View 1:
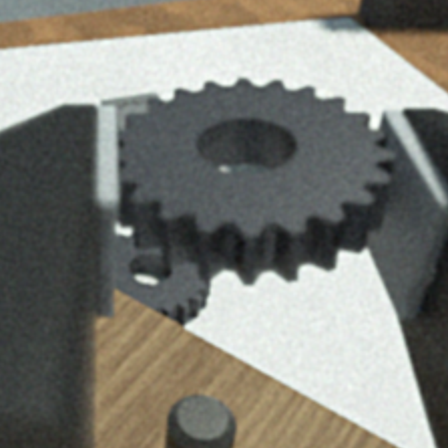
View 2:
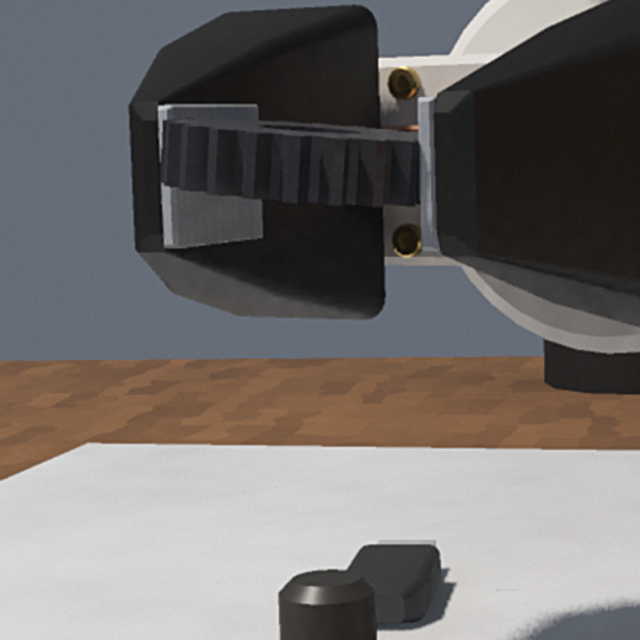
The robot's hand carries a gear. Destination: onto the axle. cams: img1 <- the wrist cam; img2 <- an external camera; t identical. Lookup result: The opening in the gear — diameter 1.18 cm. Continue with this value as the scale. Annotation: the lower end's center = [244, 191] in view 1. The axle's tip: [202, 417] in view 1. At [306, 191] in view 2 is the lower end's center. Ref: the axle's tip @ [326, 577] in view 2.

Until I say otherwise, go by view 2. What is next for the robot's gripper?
Tilt the gear's top 5° to the left and 3° further from the camera, pivoting on its lower end. Shift the gear 0.08 cm to the right. Then slide it straight on.
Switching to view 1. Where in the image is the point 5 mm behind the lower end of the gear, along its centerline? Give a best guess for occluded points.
[245, 158]
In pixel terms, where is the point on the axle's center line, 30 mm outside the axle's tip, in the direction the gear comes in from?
[223, 281]
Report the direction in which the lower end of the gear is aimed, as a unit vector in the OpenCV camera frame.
[0.09, 0.79, 0.61]
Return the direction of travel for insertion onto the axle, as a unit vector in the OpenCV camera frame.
[-0.02, 0.80, 0.60]
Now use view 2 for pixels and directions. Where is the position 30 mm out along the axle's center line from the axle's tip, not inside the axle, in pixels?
[317, 323]
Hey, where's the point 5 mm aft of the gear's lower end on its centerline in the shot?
[308, 147]
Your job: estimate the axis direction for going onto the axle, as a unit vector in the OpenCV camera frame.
[0.02, 0.99, 0.11]
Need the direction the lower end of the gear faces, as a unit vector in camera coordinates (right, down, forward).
[-0.07, 0.99, 0.15]
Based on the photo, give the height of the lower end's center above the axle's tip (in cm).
4.53
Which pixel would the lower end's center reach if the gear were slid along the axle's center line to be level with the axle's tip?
[319, 577]
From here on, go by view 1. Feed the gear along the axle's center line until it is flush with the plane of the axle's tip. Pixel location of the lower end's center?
[208, 416]
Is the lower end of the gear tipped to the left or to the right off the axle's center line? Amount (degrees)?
6° right
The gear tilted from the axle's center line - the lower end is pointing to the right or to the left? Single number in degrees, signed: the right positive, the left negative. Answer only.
6
